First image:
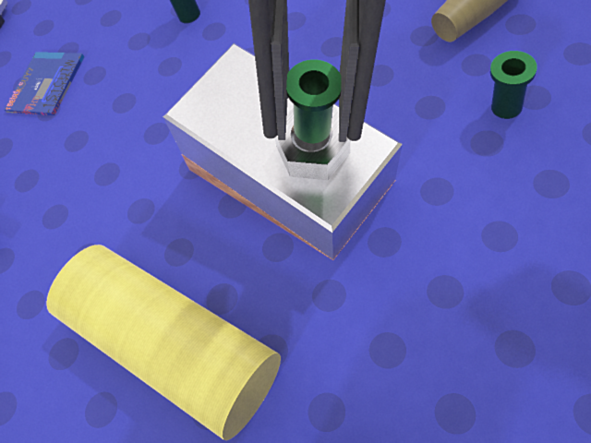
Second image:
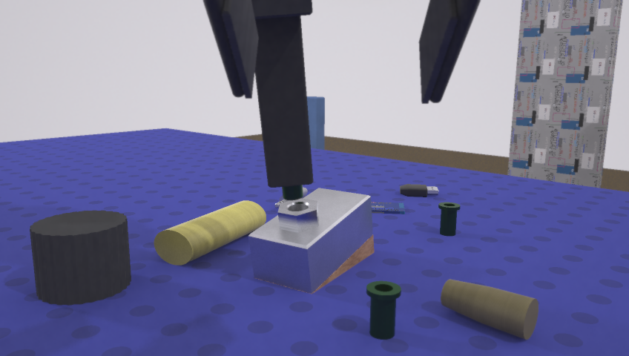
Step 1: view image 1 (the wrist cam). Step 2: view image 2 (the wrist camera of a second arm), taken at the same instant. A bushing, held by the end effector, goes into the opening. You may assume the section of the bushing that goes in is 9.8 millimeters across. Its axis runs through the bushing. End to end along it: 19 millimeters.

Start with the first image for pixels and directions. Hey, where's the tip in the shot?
(312, 127)
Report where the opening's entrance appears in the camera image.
(311, 133)
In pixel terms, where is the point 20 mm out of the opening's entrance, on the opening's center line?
(307, 89)
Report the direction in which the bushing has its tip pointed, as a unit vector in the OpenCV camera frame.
[0.01, 0.40, 0.92]
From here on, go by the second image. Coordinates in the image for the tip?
(293, 195)
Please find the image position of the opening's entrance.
(297, 206)
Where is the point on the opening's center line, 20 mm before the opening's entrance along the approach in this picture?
(293, 167)
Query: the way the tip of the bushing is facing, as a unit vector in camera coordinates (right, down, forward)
[0.06, 0.92, 0.39]
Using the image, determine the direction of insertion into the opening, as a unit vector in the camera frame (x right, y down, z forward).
[0.08, 0.94, 0.34]
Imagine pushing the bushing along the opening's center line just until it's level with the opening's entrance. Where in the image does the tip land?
(294, 207)
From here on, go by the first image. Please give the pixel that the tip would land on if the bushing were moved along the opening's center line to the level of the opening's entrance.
(313, 138)
